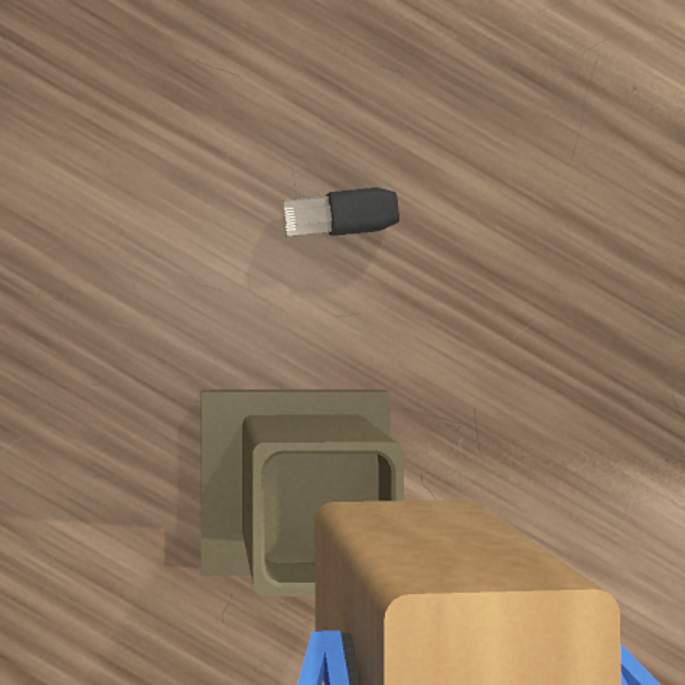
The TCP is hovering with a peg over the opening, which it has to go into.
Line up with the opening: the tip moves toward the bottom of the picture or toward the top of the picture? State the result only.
down

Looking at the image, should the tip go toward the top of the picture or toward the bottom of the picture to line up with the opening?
down

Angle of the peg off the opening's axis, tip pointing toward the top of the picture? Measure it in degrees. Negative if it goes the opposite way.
0

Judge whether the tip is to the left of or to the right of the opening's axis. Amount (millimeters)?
0 mm

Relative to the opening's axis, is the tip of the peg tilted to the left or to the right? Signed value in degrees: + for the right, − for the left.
-3

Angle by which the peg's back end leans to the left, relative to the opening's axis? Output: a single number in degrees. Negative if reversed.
-3

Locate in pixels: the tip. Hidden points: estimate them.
x=399, y=587

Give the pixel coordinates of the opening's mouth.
x=328, y=518

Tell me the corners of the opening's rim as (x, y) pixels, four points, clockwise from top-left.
x=264, y=454, x=392, y=453, x=392, y=583, x=265, y=584

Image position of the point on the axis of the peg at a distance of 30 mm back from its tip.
x=456, y=656

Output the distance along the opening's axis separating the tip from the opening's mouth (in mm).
83 mm

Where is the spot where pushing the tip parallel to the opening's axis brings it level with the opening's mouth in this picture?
x=330, y=485

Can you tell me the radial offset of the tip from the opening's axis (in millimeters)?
9 mm
